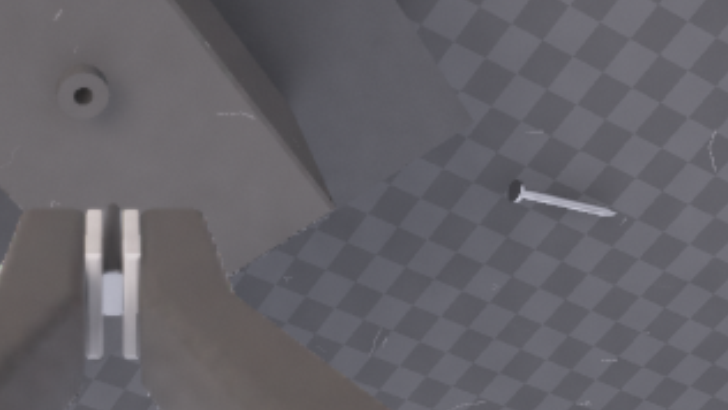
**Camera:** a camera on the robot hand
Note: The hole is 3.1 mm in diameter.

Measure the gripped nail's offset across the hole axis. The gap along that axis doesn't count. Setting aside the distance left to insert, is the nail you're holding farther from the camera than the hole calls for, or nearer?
Farther
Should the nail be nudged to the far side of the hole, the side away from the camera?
No
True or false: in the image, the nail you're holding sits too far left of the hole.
False
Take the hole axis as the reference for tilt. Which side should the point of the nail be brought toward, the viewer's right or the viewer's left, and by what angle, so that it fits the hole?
The viewer's left, 3.9°
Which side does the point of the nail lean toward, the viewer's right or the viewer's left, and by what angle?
The viewer's right, 3.9°
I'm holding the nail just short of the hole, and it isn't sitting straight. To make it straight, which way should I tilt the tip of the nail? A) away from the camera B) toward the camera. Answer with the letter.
B
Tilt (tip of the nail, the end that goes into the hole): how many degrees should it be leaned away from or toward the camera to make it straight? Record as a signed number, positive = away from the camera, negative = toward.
-12.5°
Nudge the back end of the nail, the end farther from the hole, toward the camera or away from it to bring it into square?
Away from it
